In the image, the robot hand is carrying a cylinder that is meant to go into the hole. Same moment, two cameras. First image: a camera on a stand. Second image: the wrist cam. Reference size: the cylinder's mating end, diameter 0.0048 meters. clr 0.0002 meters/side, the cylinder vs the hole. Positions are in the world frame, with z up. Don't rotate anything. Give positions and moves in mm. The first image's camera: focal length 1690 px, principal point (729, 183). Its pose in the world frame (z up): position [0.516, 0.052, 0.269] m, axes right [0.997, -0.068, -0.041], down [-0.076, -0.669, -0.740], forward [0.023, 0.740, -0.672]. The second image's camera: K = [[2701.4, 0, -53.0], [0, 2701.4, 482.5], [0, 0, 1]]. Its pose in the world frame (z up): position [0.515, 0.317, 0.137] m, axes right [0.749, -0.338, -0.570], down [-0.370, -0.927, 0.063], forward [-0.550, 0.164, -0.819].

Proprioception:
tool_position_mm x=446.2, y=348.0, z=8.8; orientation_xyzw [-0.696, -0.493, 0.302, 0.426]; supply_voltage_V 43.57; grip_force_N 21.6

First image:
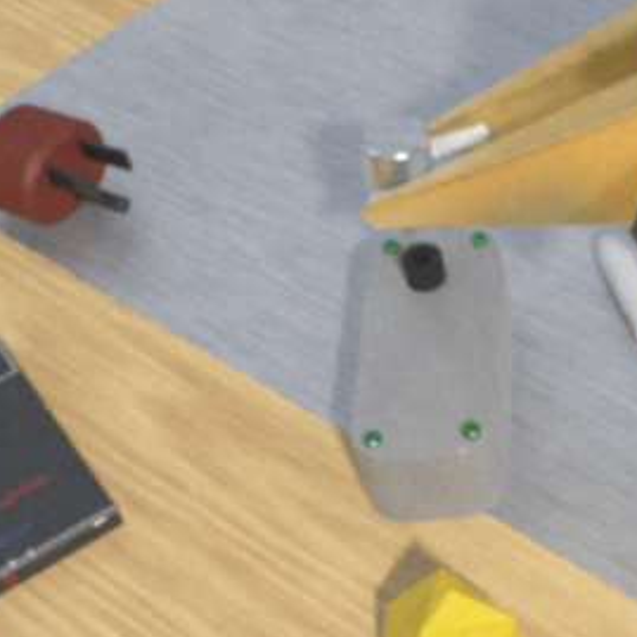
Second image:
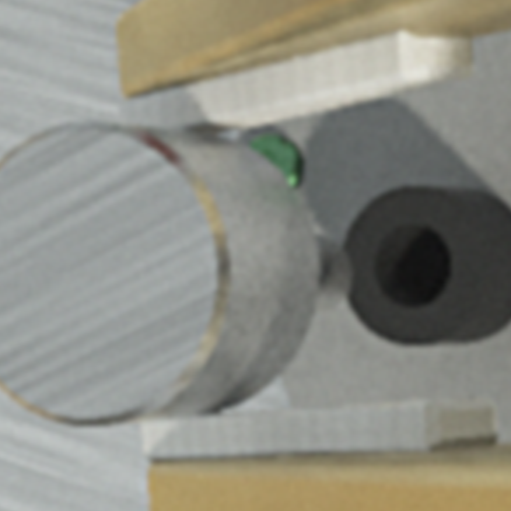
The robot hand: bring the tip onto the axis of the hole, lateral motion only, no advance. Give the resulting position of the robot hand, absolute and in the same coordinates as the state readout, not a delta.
x=448.5, y=347.6, z=8.8
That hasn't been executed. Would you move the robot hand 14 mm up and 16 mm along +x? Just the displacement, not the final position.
x=16.0, y=0.0, z=14.0
